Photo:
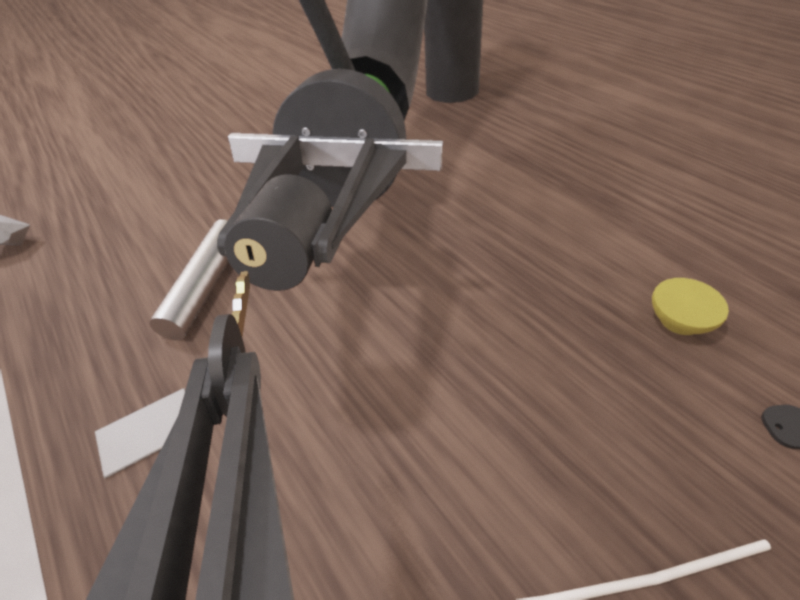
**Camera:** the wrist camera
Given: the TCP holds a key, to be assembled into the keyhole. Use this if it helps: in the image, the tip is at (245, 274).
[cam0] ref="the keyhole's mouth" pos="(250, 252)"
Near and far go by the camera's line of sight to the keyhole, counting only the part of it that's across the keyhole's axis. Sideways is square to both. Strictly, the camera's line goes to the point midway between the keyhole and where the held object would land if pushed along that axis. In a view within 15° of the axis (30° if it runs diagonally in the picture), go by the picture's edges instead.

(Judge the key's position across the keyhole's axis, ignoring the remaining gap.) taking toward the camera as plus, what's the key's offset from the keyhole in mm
+13.4 mm

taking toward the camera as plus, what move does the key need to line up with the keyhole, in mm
-13.4 mm
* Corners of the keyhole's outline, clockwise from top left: (245, 244), (251, 245), (255, 260), (249, 260)

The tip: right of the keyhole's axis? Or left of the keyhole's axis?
Right

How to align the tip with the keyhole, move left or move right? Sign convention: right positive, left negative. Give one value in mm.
-2.8
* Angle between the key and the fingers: 0°

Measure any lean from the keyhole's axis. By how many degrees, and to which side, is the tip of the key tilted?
13° to the left

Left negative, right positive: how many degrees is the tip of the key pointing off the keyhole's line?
-13°
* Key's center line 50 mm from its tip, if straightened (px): (175, 380)
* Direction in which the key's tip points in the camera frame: [-0.15, -0.62, 0.77]
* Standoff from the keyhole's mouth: 26.6 mm
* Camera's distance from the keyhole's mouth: 20.8 cm
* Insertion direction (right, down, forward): [0.13, -0.62, 0.78]
